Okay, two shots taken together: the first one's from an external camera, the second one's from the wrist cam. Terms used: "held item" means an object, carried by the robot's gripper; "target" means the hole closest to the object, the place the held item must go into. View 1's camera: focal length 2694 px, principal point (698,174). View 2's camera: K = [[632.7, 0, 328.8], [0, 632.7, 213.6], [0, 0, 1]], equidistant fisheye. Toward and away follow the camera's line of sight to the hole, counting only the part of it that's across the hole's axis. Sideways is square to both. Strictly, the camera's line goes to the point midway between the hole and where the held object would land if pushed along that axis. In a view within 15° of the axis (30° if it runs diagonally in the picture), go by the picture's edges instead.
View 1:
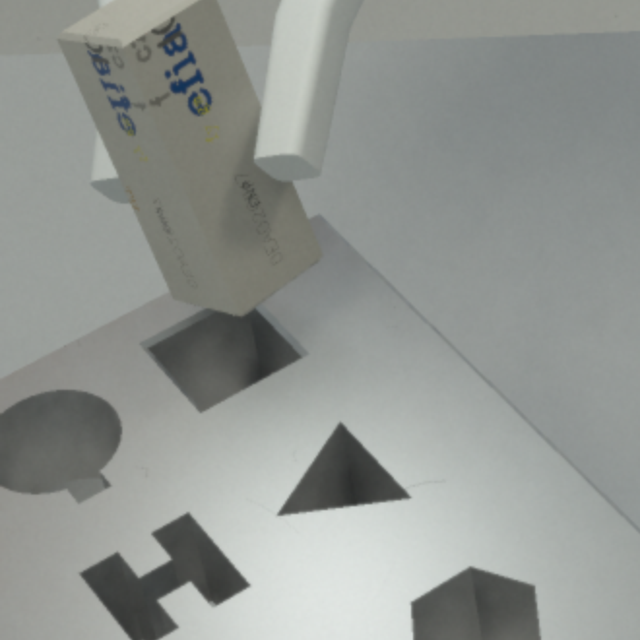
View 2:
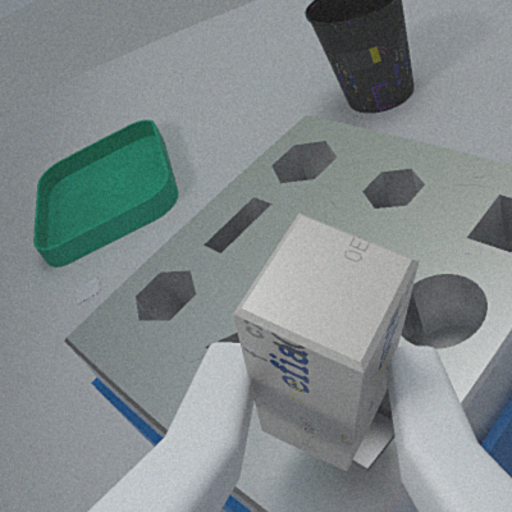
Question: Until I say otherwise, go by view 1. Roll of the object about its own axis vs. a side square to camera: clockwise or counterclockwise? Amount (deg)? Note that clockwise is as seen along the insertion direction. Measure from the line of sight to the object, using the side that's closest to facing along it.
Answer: counterclockwise, 29 degrees
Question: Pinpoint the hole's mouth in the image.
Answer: (223,348)
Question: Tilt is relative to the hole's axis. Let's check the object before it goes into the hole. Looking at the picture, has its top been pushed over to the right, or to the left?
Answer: Left
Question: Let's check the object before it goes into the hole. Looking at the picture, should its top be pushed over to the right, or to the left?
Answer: Right
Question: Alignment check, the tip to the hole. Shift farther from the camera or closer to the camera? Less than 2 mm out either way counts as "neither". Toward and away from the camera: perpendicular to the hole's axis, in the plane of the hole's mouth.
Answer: closer
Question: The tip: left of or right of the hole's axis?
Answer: right
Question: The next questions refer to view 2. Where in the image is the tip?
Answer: (324,413)
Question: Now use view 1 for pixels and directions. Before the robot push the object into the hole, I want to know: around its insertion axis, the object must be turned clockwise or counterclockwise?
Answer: Clockwise
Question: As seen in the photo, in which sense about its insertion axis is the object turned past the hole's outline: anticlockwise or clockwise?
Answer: anticlockwise
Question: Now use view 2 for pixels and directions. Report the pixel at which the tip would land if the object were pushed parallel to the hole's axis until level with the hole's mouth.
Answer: (339,437)
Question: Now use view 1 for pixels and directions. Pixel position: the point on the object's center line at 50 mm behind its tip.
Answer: (139,25)
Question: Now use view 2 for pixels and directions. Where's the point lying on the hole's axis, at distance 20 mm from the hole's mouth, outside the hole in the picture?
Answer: (334,365)
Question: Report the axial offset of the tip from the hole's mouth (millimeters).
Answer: 11.3 mm
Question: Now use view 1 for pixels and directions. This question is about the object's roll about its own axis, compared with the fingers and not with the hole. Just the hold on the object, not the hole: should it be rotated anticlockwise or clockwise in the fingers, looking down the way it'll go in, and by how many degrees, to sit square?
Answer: Anticlockwise, 25°
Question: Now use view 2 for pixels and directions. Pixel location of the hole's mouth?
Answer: (359,413)
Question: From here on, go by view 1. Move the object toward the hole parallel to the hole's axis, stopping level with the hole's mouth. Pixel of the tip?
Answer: (260,328)
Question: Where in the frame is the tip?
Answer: (250,282)
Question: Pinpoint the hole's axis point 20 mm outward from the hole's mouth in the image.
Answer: (204,265)
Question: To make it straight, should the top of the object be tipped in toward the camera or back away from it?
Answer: It should be tipped 18 degrees in toward the camera.
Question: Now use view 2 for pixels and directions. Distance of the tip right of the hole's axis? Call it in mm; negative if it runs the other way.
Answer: -6.6
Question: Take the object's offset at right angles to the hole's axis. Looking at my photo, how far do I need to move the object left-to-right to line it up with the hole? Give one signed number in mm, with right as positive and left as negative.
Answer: +6.6 mm
